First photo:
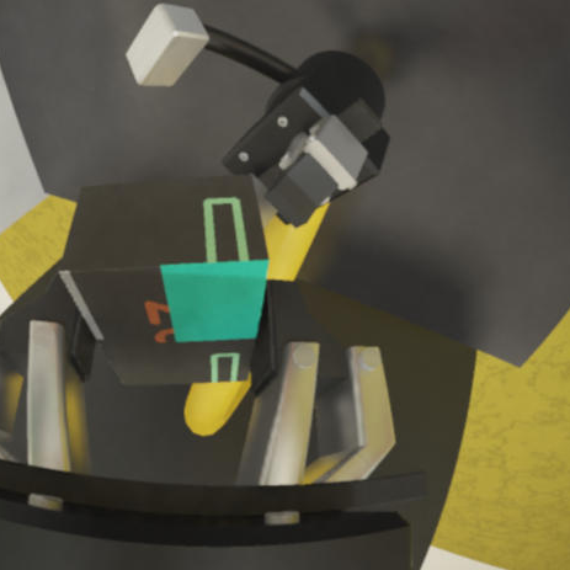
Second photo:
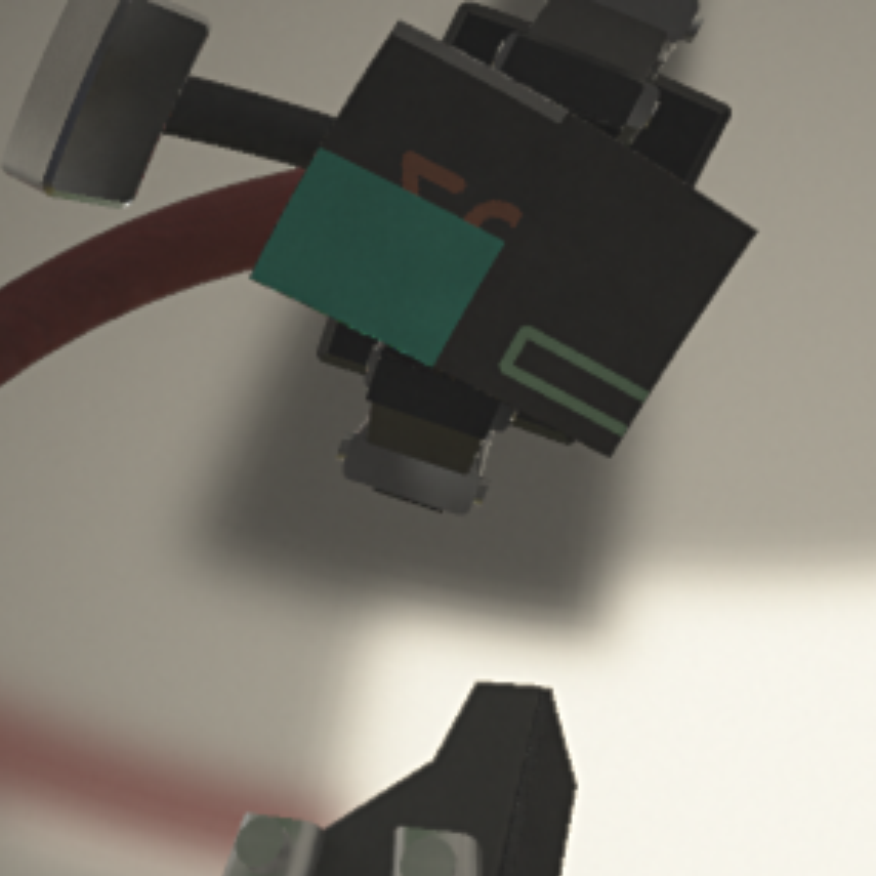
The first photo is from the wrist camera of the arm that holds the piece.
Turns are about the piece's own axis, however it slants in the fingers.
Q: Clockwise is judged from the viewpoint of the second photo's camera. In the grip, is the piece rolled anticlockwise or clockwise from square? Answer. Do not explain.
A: clockwise
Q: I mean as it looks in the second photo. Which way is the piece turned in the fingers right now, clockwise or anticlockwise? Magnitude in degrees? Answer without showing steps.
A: clockwise, 9 deg
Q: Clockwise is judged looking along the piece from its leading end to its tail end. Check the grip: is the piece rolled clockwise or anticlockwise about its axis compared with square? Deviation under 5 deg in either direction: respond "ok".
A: clockwise
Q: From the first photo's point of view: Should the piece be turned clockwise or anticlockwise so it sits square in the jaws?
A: clockwise
